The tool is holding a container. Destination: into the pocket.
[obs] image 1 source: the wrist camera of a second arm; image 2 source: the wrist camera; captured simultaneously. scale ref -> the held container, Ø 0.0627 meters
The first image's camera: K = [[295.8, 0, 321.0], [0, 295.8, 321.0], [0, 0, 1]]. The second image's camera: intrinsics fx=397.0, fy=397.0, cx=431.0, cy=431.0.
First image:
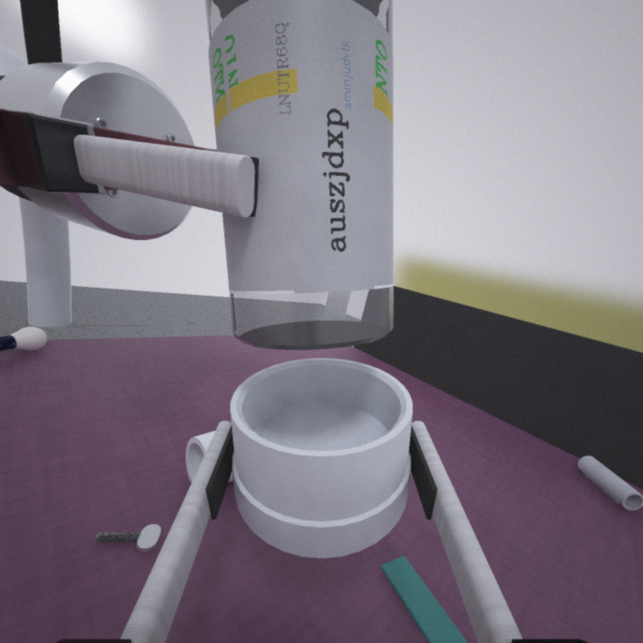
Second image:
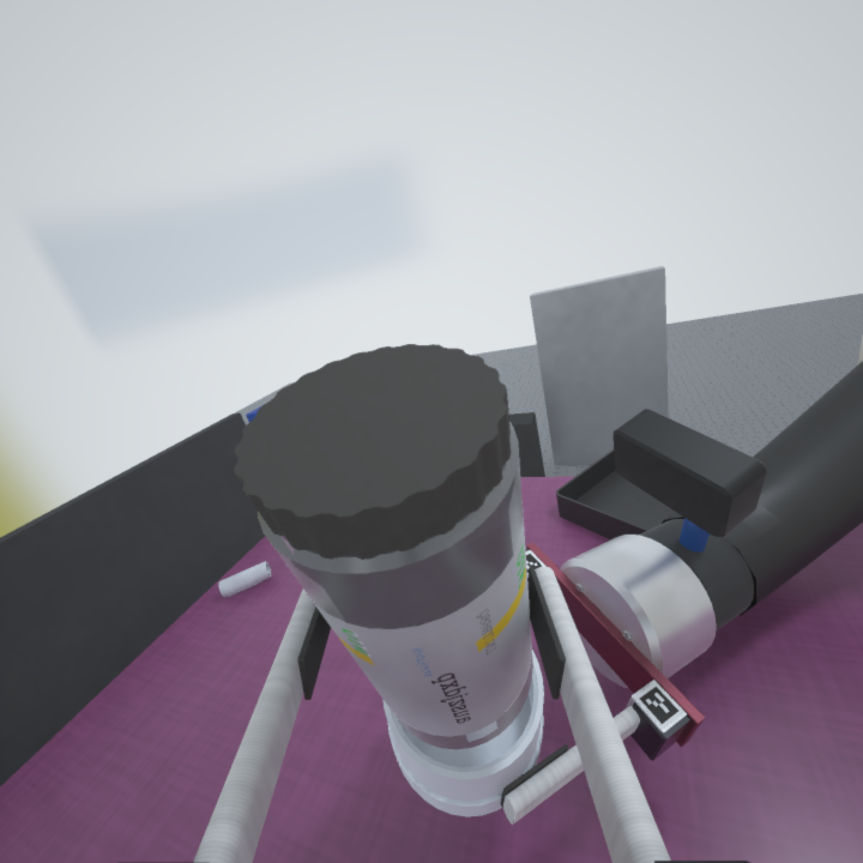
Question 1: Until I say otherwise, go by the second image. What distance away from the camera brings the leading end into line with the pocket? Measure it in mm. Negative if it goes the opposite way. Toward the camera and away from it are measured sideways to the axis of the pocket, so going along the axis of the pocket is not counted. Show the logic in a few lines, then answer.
The second image: leading end at (455, 657), pocket at (461, 677)
The first image: leading end at (313, 331), pocket at (321, 393)
Let g be the gap along the axis, d the offset away from the second image's camera, and s the offset to the right in the second image
s ≈ -1.5 mm
In the second image it looks 7.4 mm out along the axis: 0.43 g + 0.9 d + 0.01 s = 7.4
In the first image it looks 24.2 mm out along the axis: 0.87 g - 0.21 d - 0.46 s = 24.2
Solving: g = 26.0 mm, d = -4.2 mm
So: +4.2
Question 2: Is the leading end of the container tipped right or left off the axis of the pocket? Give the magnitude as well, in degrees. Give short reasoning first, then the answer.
Leading end at (455, 657)
50 mm back along its center line: (434, 595)
If it were straight, that would be at (448, 581)
The difference has a component of 14.8 px left
At about 2.89 px/mm, that's 14.8 / 2.89 = 5.1 mm
Its back end leans asin(5.1 / 50) = 6° that way, so its leading end points right
So: 6 deg right
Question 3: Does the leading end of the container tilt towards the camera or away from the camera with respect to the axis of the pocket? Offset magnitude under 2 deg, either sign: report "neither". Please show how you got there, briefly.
Leading end at (455, 657)
50 mm back along its center line: (434, 595)
If it were straight, that would be at (448, 581)
The difference has a component of 11.4 px towards the camera
At about 2.53 px/mm, that's 11.4 / 2.53 = 4.5 mm
Its back end leans asin(4.5 / 50) = 5° that way, so its leading end points away from the camera
So: Away
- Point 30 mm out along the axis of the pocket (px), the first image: (321, 325)
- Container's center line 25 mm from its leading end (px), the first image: (311, 269)
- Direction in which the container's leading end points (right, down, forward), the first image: [0.04, 0.99, 0.16]
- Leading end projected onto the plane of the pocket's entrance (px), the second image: (459, 687)
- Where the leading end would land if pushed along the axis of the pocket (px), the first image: (314, 389)
